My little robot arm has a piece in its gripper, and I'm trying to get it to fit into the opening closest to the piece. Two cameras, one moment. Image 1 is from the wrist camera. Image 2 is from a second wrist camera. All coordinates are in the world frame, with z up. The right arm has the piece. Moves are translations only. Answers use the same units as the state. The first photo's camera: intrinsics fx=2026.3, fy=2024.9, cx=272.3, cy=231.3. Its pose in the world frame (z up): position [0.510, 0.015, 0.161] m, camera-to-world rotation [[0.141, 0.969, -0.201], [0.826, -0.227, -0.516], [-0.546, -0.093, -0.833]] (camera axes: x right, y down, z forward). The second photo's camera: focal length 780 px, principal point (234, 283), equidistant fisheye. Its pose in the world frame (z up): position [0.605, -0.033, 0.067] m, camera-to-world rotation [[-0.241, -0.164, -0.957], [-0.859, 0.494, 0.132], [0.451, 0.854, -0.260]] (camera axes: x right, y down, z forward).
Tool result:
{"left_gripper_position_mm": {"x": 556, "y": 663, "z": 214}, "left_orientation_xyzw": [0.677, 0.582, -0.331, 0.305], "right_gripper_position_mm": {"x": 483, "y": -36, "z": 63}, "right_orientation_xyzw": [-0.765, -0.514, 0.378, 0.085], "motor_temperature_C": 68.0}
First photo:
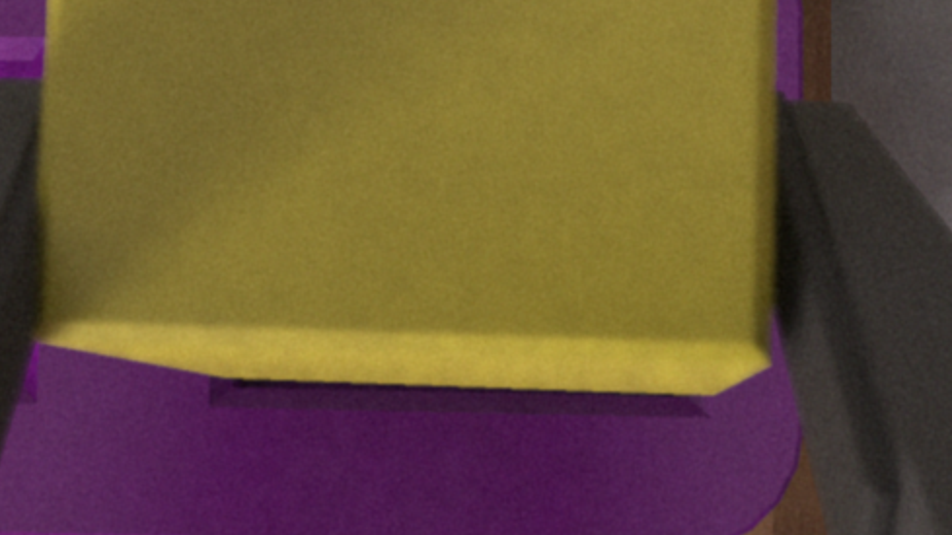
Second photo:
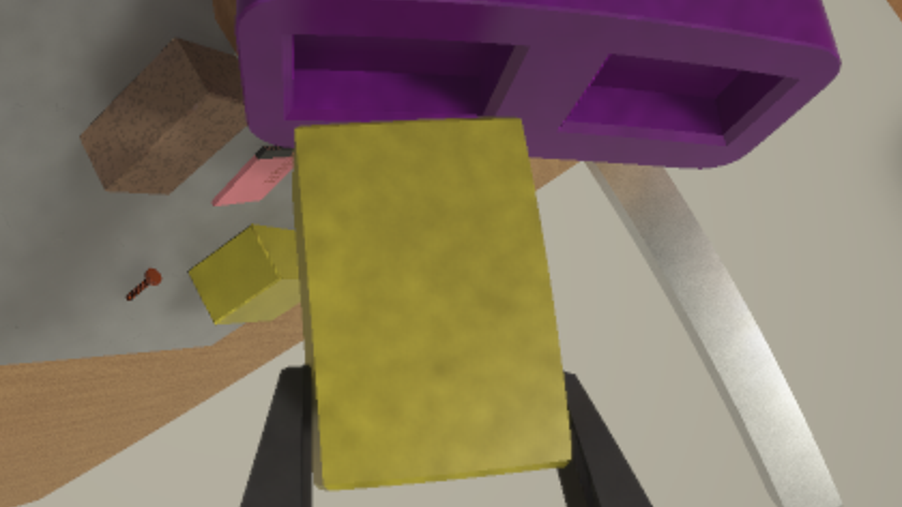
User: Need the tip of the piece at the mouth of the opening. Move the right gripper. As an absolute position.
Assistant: {"x": 481, "y": -43, "z": 52}
